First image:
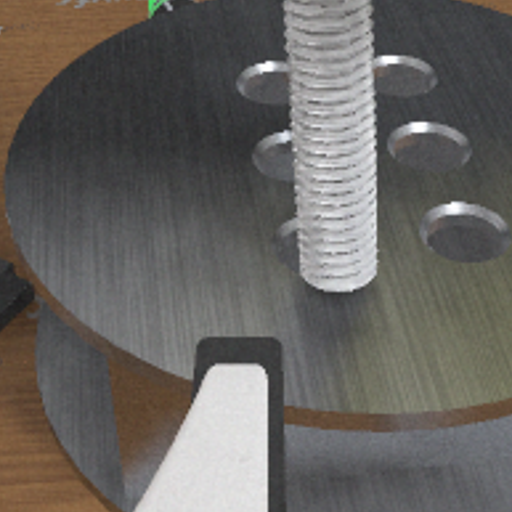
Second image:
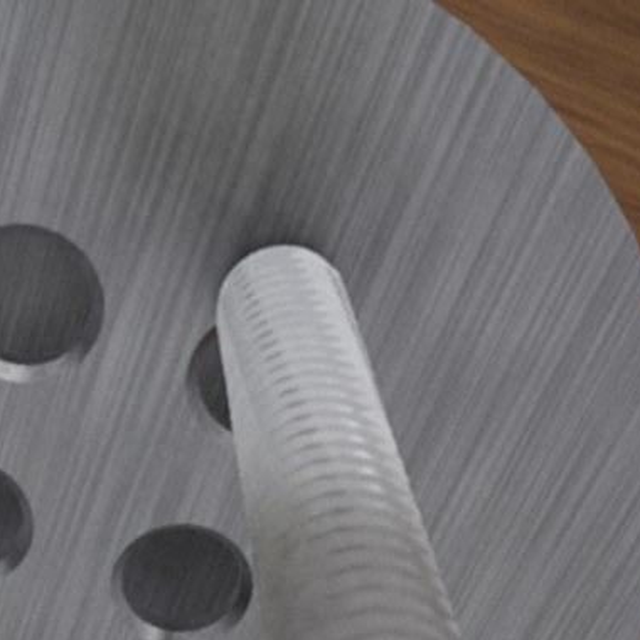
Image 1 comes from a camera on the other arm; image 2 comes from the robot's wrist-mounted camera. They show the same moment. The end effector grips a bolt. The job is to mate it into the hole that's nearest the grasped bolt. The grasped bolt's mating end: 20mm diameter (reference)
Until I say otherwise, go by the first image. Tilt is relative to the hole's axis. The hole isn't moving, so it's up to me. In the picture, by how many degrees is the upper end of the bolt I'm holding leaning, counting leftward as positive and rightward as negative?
5°

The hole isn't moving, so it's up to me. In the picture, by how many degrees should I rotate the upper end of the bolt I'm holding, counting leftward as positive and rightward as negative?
-5°

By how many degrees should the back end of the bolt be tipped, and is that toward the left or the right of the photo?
5°, toward the right.

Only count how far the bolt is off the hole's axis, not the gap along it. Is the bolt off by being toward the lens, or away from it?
Toward the lens, 12 mm.

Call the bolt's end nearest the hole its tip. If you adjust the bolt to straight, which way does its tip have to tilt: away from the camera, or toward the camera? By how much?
Away from the camera, 6 degrees

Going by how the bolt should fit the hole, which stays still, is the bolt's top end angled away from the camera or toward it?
The top end is angled 6 degrees away from the camera.

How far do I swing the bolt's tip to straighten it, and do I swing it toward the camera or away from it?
6°, away from the camera

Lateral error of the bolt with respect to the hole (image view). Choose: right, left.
Right

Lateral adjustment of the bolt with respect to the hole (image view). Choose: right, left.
Left

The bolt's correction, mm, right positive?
-5 mm
